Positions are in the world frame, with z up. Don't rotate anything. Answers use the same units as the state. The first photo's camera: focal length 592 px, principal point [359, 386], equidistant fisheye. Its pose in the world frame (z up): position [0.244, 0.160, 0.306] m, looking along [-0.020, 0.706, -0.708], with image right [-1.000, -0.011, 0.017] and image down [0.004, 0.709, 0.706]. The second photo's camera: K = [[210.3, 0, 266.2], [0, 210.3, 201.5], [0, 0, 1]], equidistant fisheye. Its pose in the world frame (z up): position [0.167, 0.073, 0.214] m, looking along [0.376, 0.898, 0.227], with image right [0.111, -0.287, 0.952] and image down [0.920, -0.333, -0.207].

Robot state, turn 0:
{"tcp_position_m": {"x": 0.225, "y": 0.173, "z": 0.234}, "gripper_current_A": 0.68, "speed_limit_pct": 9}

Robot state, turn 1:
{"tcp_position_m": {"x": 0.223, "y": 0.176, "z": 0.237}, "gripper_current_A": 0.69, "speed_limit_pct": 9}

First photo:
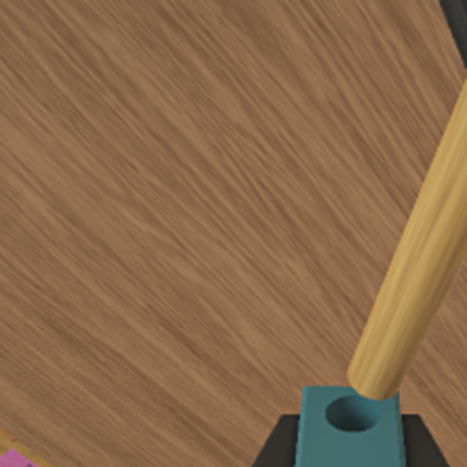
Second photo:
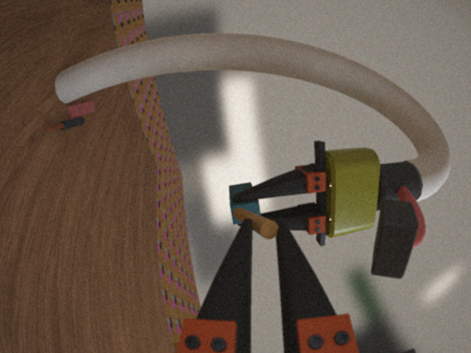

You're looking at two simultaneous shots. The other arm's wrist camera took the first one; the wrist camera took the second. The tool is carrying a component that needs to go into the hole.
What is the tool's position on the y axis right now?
0.176 m
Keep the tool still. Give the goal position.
{"x": 0.223, "y": 0.176, "z": 0.237}
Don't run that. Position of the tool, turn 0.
{"x": 0.225, "y": 0.173, "z": 0.234}
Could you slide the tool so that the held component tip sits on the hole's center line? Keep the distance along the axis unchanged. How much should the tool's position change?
{"x": 0.004, "y": 0.000, "z": 0.002}
